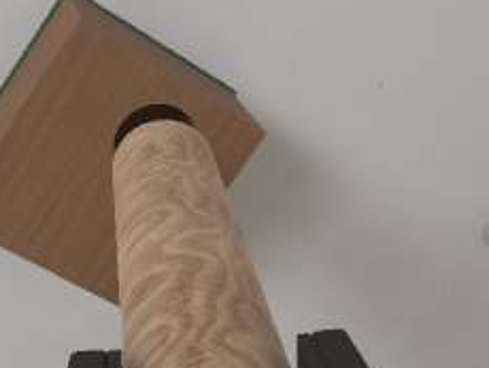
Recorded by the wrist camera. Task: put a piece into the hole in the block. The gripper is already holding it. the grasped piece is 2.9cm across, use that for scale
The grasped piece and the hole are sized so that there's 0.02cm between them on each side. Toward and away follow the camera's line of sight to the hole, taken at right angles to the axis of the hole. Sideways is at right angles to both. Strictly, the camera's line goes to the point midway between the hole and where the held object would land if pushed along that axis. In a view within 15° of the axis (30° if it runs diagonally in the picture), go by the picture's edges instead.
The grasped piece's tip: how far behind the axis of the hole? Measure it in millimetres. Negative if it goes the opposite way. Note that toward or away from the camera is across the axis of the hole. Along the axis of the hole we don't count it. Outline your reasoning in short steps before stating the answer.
Tip at [163, 168], hole at [156, 145]
Gap along the axis ≈ 43.1 mm
Pushed straight in, it lands at [139, 117]
Its miss has a component of 32.2 px toward the viewer
Scale that way ≈ 2.76 px/mm
Offset = 32.2 / 2.76 = 11.7 mm
Answer: -11.7

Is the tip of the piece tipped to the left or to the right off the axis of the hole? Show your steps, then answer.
Tip at [163, 168]
50 mm back along its center line: [180, 252]
If it were straight, that would be at [204, 253]
The difference has a component of 20.9 px to the left
At about 4.4 px/mm, that's 20.9 / 4.4 = 4.7 mm
Its rear end leans asin(4.7 / 50) = 5° that way, so its tip points to the right
Answer: right

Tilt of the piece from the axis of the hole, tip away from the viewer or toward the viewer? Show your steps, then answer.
Tip at [163, 168]
50 mm back along its center line: [180, 252]
If it were straight, that would be at [204, 253]
The difference has a component of 10.3 px toward the viewer
At about 3.86 px/mm, that's 10.3 / 3.86 = 2.7 mm
Its rear end leans asin(2.7 / 50) = 3° that way, so its tip points away from the viewer
Answer: away

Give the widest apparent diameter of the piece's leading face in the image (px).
102 px

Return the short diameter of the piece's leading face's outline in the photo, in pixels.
94 px

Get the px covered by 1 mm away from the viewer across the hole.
2.7
